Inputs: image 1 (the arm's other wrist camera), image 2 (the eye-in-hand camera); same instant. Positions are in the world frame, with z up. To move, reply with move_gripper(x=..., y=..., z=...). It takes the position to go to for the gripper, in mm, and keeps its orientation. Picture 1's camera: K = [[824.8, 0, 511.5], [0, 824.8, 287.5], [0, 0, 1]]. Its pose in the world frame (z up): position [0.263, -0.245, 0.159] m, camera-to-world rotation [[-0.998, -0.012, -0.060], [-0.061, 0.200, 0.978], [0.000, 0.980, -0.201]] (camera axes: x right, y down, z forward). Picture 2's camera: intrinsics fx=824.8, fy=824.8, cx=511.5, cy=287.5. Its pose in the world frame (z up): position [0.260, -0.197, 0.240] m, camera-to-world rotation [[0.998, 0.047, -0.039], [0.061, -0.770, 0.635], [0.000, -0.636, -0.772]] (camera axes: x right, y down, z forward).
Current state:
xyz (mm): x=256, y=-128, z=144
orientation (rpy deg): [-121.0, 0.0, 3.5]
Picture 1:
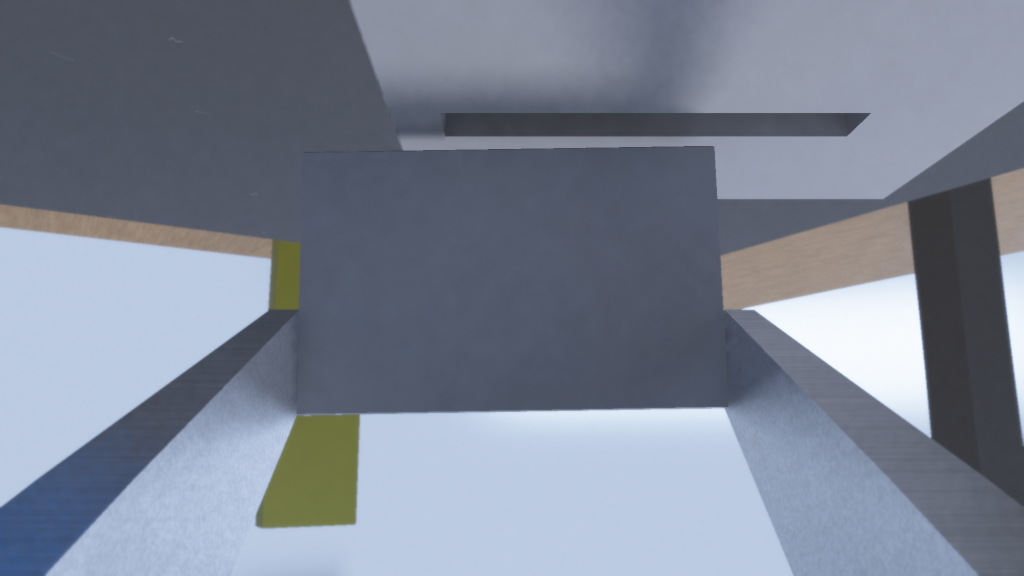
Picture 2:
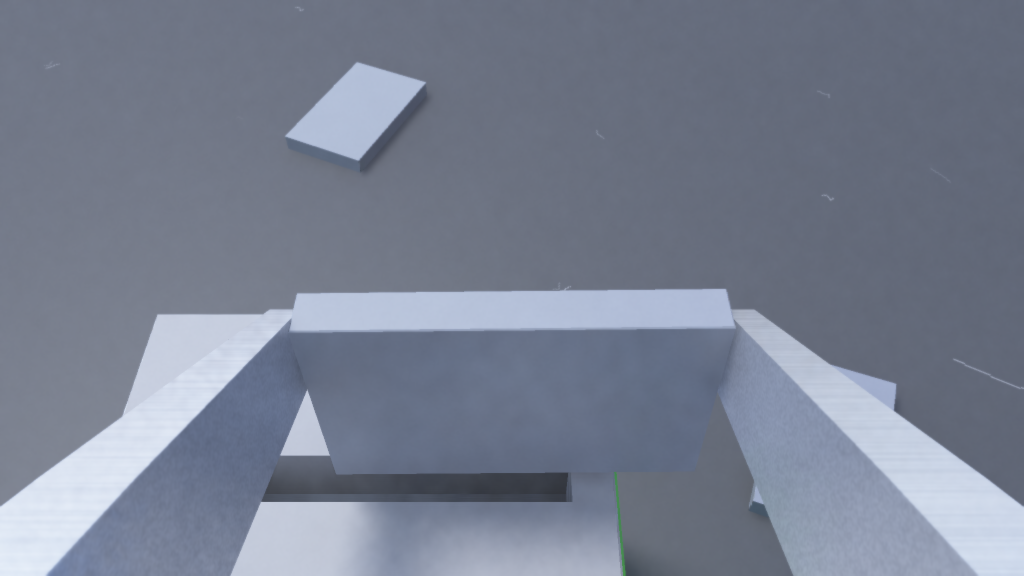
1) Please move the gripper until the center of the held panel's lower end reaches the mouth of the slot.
move_gripper(x=236, y=-132, z=140)

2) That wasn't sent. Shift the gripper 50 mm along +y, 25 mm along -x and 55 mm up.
move_gripper(x=231, y=-78, z=199)
